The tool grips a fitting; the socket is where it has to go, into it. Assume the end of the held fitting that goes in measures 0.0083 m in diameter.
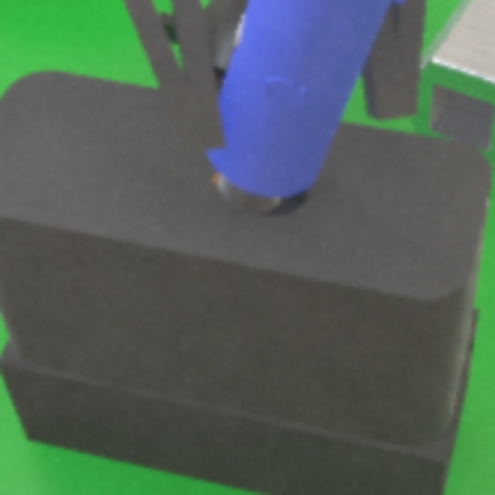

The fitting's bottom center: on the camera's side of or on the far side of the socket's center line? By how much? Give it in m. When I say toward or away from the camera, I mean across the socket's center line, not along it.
camera's side, 0.001 m
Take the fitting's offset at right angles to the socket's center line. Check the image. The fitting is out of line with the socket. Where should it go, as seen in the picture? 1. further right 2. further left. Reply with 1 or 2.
1
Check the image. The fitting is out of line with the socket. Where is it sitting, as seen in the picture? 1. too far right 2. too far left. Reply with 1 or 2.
2
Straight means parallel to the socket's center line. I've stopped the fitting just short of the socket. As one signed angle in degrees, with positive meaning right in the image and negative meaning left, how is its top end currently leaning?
18°
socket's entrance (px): [274, 189]
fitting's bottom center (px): [249, 190]
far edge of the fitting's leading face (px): [247, 168]
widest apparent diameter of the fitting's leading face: 61 px
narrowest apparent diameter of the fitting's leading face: 42 px
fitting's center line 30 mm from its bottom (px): [315, 10]
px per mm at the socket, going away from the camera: 5.7
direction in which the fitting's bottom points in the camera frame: [-0.29, 0.62, 0.73]
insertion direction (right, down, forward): [0.01, 0.61, 0.79]
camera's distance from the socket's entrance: 16.2 cm
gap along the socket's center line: 0.001 m
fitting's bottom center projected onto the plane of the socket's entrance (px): [250, 197]
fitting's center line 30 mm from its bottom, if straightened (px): [233, 10]
